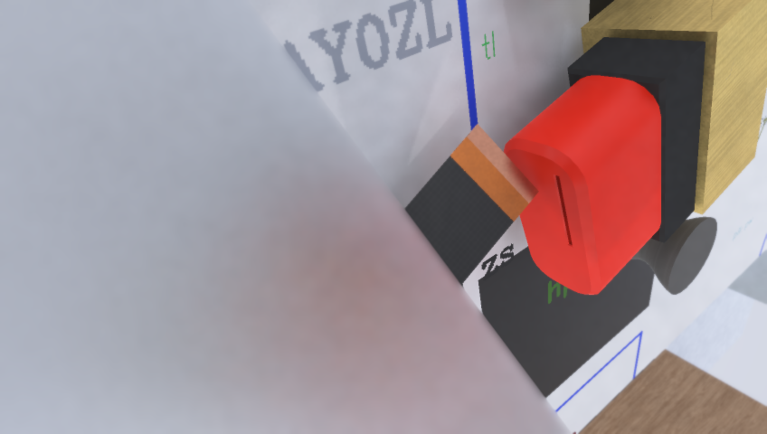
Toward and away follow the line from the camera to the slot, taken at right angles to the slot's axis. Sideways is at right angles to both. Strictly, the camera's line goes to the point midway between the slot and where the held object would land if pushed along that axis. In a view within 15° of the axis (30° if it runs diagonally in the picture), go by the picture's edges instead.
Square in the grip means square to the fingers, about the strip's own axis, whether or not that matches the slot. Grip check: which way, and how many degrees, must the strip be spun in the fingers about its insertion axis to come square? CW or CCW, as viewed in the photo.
CCW 4.5°
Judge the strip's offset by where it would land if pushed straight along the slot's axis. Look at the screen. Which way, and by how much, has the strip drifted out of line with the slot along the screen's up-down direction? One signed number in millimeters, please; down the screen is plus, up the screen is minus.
-18.4 mm
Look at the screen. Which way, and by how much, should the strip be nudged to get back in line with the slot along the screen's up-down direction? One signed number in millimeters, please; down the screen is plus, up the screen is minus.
+18.4 mm
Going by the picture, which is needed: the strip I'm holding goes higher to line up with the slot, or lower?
lower
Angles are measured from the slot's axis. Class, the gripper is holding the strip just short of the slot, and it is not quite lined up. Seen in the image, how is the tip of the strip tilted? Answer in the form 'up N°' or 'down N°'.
up 7.3°
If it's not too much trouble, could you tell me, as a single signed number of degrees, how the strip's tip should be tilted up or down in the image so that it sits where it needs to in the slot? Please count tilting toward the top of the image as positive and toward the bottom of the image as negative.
-7.3°
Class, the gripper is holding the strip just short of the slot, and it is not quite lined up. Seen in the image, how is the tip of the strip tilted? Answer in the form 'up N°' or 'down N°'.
up 7.3°
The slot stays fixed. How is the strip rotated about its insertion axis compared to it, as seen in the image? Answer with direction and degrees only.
counterclockwise 23.2 degrees
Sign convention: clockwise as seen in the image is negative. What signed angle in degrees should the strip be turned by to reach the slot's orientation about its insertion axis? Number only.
-23.2
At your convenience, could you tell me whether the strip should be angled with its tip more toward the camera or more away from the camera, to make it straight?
Away
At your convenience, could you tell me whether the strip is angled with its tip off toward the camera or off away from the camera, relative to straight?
Toward
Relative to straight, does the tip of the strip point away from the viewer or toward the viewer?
toward
